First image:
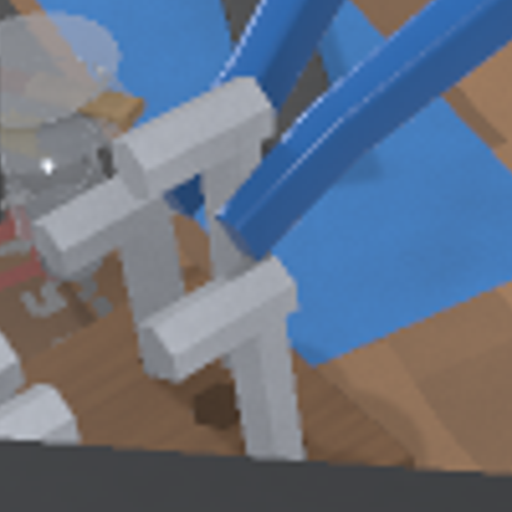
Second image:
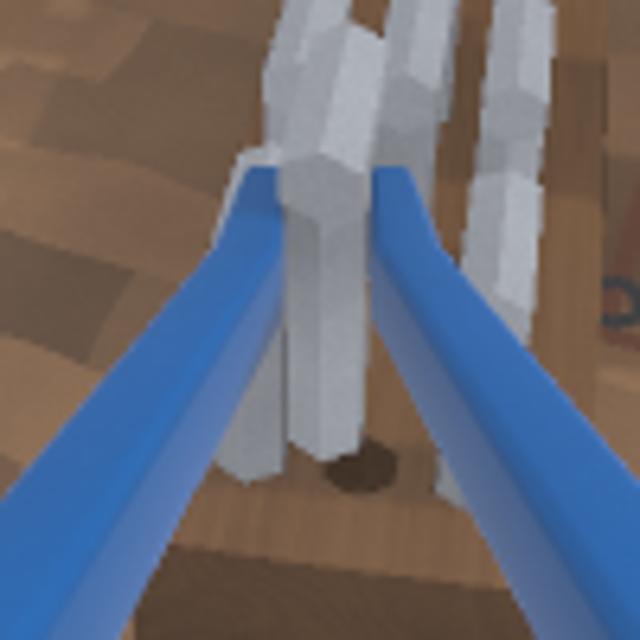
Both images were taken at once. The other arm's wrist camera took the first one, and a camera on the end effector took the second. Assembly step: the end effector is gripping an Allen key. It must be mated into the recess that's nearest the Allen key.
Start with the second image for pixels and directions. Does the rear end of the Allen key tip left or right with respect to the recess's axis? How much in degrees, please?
left, 1 deg
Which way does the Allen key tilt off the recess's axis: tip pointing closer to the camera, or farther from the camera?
farther
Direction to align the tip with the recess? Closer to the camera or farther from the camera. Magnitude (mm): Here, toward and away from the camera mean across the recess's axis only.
farther, 3.7 mm
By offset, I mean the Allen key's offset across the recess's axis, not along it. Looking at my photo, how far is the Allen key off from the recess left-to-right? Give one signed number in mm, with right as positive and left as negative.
-4.0 mm
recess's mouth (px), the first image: [221, 405]
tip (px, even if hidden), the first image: [250, 355]
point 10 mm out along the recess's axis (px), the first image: [213, 358]
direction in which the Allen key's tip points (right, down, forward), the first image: [0.05, 0.73, 0.68]
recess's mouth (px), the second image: [360, 466]
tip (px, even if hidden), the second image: [327, 432]
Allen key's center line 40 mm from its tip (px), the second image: [327, 175]
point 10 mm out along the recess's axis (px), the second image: [363, 412]
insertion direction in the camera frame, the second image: [-0.02, 0.81, 0.58]
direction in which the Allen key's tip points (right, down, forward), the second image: [0.00, 0.79, 0.61]
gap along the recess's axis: 10.5 mm
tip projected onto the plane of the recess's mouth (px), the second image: [325, 488]
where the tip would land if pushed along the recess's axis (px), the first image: [258, 405]
